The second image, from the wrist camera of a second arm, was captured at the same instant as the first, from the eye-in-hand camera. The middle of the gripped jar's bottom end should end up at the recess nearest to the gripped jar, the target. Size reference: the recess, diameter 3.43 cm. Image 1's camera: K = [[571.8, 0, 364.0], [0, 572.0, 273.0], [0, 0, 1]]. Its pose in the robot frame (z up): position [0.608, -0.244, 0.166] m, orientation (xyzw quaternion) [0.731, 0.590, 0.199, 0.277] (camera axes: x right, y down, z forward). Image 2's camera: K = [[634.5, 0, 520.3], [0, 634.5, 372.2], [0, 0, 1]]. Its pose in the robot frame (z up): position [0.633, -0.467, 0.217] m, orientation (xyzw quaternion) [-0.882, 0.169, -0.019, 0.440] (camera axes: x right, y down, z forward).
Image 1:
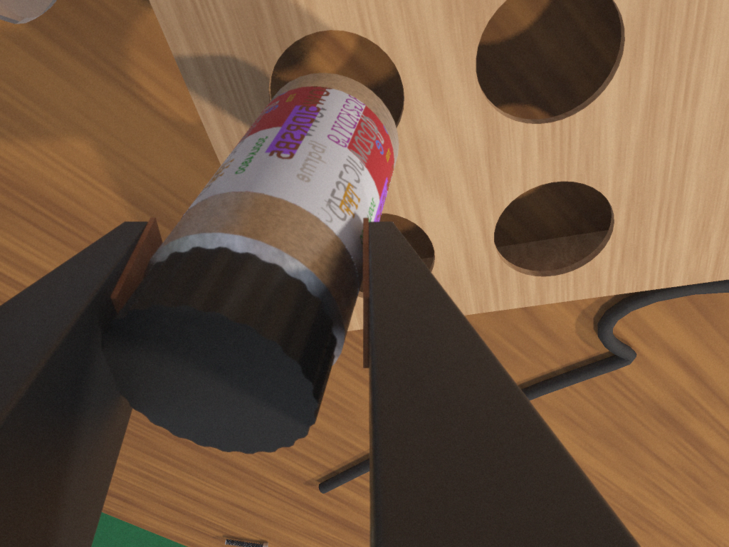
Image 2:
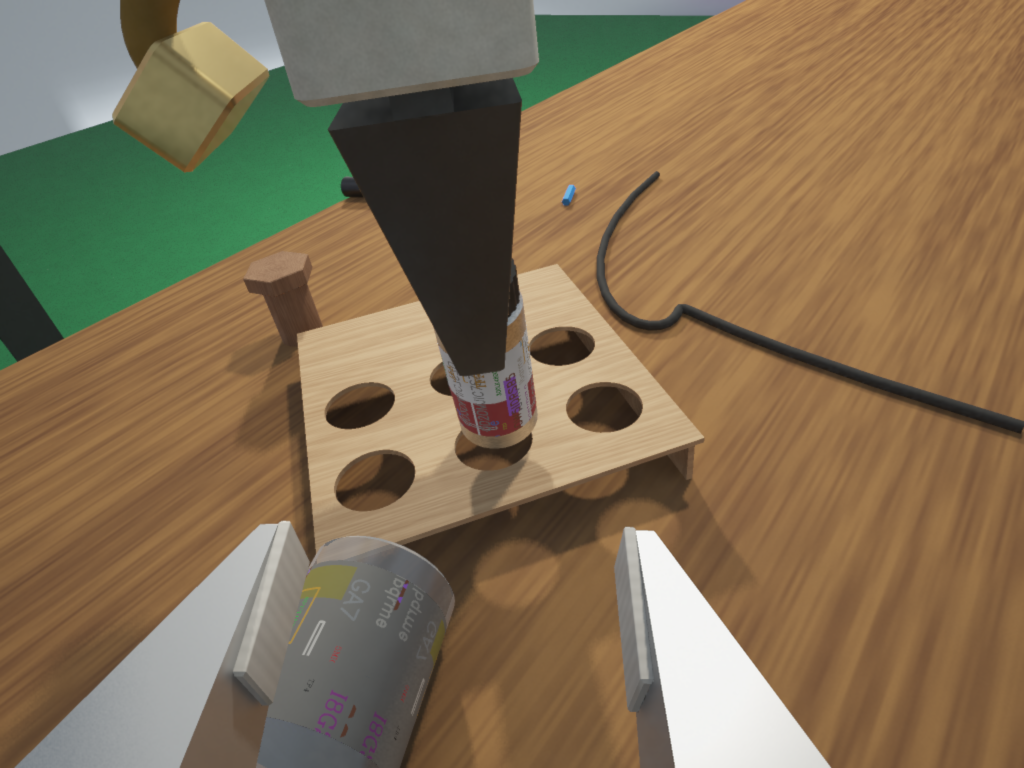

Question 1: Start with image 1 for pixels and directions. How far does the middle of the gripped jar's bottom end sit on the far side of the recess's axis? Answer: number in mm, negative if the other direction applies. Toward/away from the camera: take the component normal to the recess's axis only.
+4.2

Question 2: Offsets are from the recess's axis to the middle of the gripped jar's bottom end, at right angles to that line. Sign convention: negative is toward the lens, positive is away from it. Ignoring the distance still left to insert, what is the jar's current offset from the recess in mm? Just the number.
4.2
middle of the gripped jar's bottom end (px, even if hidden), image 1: (332, 137)
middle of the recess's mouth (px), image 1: (336, 100)
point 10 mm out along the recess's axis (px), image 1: (333, 117)
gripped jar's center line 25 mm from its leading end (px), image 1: (305, 191)
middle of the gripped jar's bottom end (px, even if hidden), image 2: (499, 419)
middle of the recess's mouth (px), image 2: (493, 441)
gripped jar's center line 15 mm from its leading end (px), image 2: (494, 396)
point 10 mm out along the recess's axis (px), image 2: (490, 424)
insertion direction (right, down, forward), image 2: [0.12, 0.78, 0.61]
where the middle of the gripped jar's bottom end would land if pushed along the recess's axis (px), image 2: (503, 440)
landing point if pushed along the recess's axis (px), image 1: (335, 116)

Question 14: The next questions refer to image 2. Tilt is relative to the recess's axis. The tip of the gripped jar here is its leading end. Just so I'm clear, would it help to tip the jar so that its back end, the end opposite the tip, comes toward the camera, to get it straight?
No

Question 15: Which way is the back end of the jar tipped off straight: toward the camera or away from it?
The back end is tipped toward the camera.
